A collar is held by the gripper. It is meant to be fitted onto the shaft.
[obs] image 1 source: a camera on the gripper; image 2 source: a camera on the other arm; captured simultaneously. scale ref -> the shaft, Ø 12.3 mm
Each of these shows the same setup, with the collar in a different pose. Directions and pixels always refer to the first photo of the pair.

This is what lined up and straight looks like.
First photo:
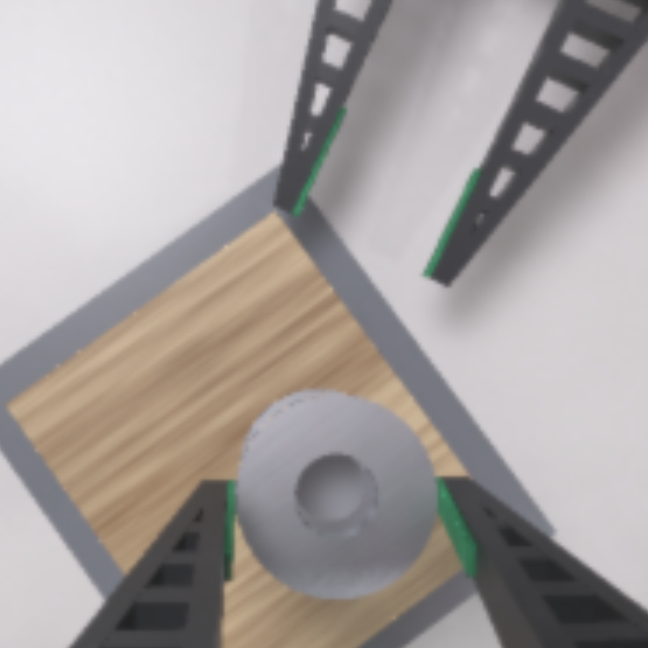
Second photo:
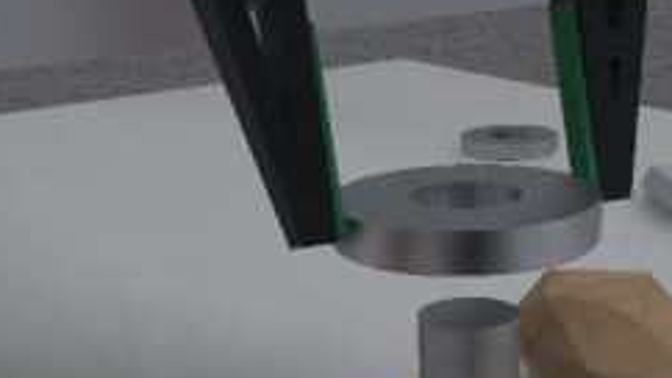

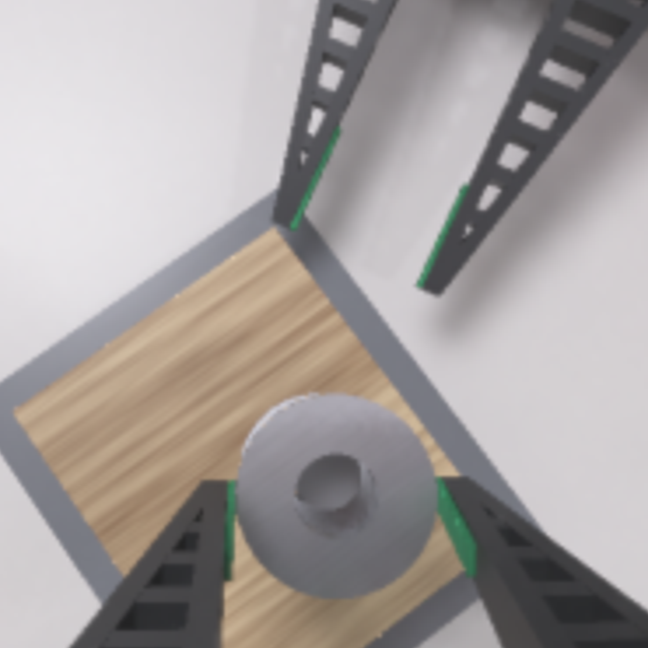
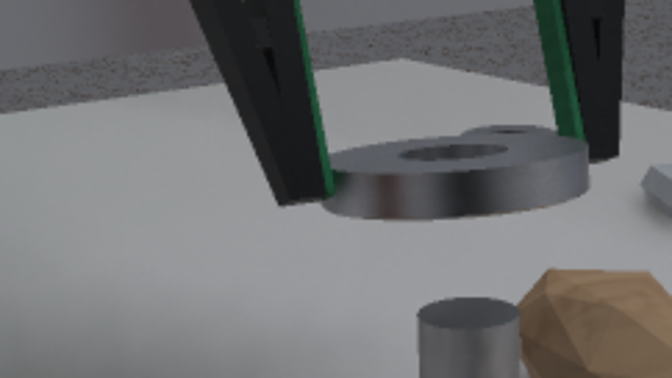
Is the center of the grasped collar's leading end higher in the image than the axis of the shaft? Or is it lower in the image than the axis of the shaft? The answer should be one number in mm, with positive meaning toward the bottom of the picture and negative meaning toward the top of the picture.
2.5
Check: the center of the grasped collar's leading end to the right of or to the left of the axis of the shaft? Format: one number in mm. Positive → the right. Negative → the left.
0.1
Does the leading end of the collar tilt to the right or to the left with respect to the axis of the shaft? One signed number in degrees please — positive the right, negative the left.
0.0
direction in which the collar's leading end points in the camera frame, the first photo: [0.00, 0.07, 1.00]
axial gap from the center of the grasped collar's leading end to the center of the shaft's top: 13.7 mm

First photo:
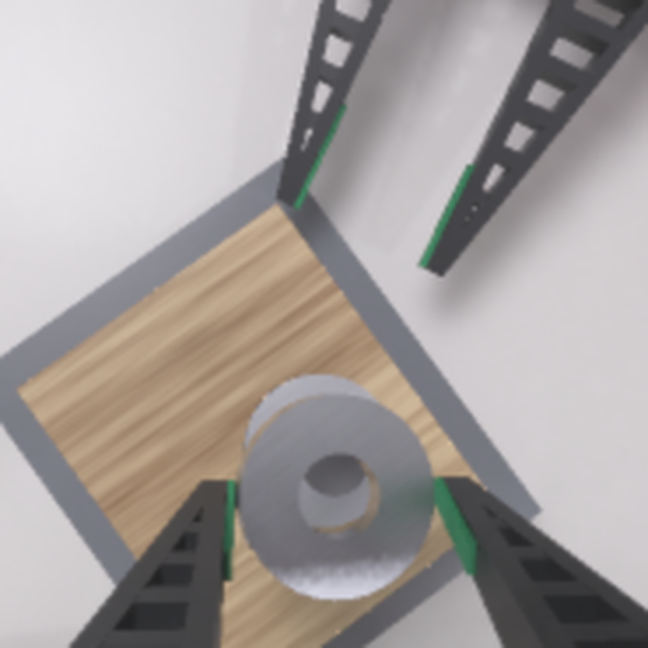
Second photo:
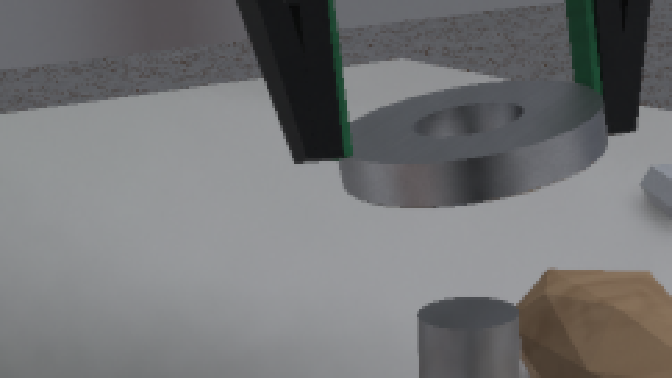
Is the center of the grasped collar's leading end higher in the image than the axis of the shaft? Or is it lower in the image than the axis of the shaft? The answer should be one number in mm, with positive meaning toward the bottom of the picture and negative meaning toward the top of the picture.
3.0
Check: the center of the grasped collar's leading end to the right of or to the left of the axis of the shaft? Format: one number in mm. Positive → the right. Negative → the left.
-2.7
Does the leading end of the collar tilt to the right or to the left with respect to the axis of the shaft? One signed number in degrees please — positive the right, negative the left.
-8.7
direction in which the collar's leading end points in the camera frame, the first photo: [-0.19, 0.08, 0.98]
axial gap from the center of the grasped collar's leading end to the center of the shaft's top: 17.4 mm

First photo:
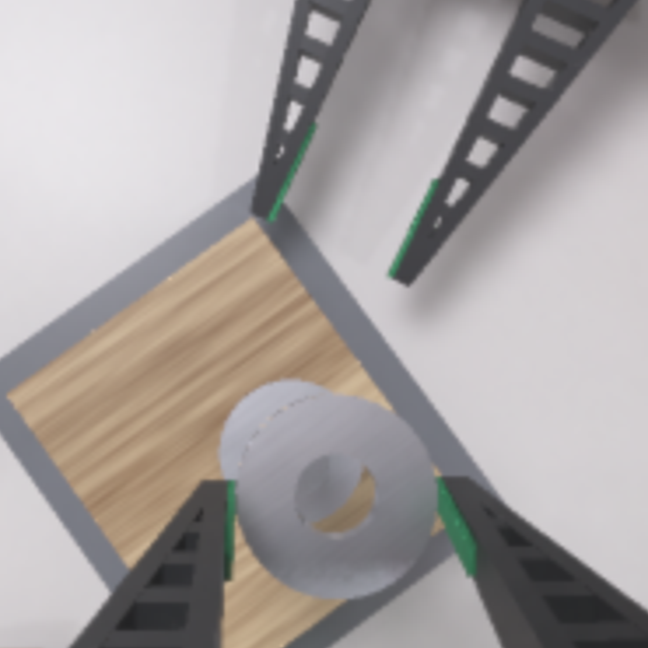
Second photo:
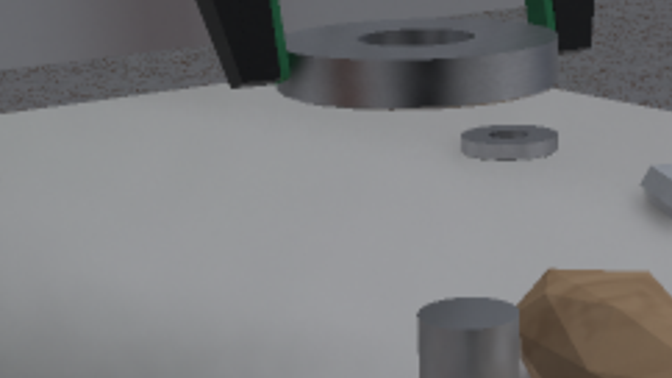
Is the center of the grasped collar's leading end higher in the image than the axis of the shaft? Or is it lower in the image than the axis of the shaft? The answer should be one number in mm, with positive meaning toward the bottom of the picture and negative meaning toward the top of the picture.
1.7
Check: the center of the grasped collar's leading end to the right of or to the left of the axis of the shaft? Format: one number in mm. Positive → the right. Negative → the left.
4.8
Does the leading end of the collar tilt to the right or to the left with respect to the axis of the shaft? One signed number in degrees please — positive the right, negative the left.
0.0
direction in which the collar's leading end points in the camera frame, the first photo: [0.00, 0.07, 1.00]
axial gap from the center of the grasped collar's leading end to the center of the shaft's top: 27.3 mm

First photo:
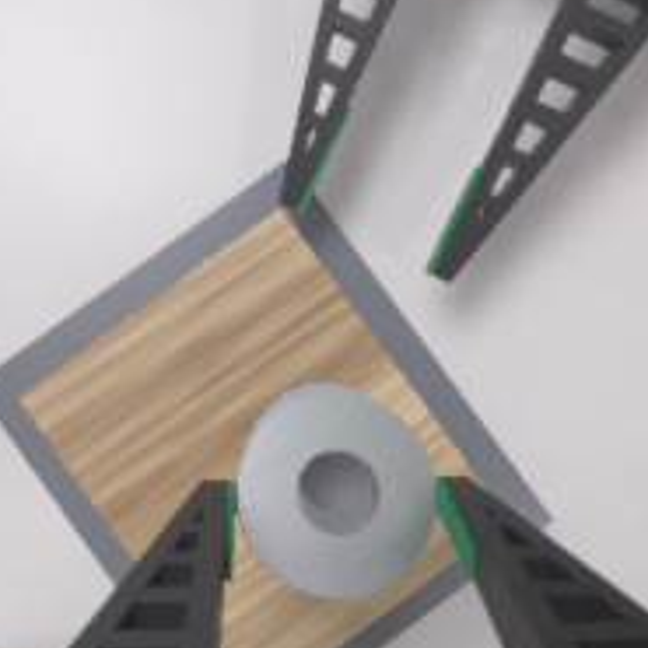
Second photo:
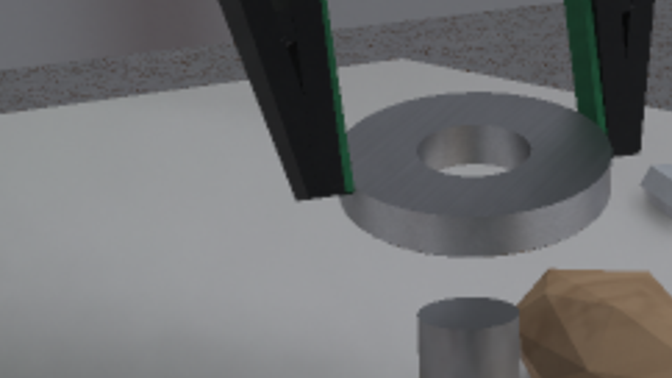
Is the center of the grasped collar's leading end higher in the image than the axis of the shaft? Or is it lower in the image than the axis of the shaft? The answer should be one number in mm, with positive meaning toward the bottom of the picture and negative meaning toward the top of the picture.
0.6
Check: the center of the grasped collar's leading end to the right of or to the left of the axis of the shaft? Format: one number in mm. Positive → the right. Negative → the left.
-1.5
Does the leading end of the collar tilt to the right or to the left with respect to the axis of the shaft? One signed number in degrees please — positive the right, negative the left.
-5.8
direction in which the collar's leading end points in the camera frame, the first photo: [-0.11, 0.27, 0.96]
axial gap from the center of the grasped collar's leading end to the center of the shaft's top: 14.6 mm

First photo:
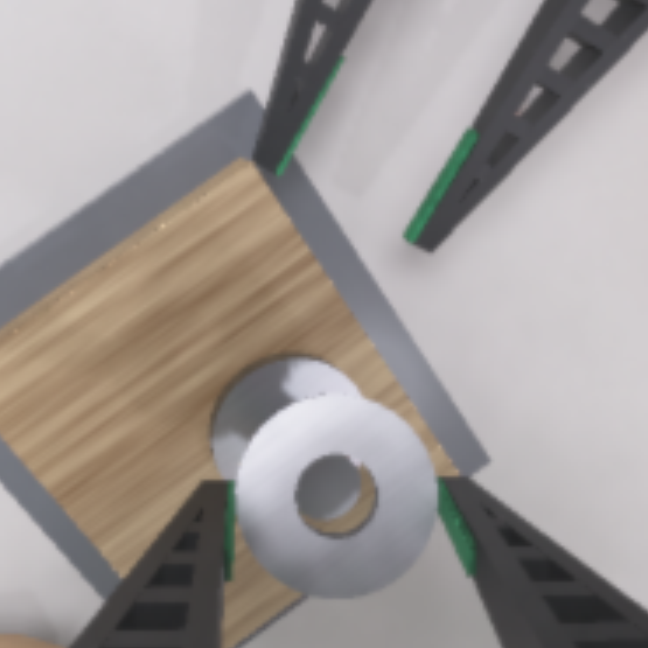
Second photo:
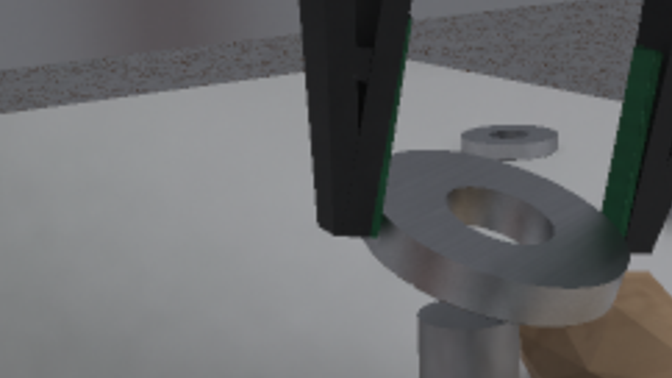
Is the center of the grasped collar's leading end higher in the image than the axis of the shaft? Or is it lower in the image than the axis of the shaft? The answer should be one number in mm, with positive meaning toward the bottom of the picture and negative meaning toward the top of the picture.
-2.8
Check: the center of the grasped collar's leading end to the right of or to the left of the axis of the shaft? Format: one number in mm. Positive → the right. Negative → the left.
-1.2
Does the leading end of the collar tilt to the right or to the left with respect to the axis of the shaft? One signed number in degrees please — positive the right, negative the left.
11.5
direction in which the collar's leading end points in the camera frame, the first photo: [0.00, 0.07, 1.00]
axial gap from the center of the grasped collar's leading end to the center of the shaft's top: 7.8 mm
